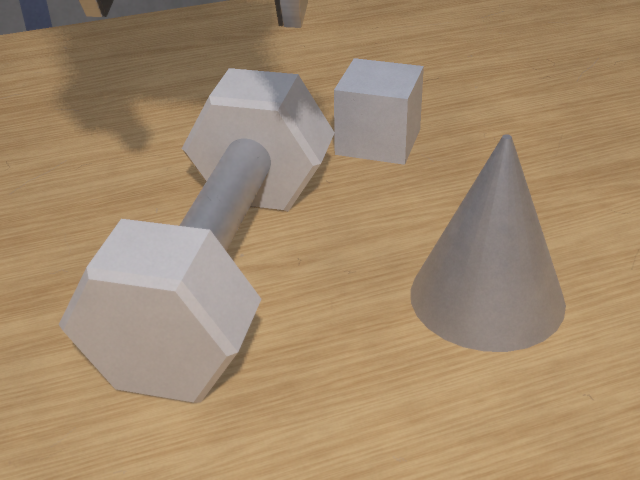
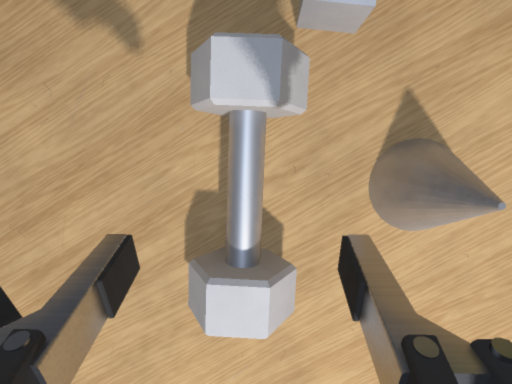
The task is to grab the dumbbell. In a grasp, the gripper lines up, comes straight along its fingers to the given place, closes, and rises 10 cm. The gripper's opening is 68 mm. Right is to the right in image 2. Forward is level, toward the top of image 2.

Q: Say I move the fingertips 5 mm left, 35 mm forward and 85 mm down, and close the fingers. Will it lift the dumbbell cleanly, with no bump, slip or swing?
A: No

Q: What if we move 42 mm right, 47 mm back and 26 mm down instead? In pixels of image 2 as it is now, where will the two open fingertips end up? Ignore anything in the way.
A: [261, 336] and [419, 338]

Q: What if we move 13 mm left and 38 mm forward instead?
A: [92, 137] and [303, 135]
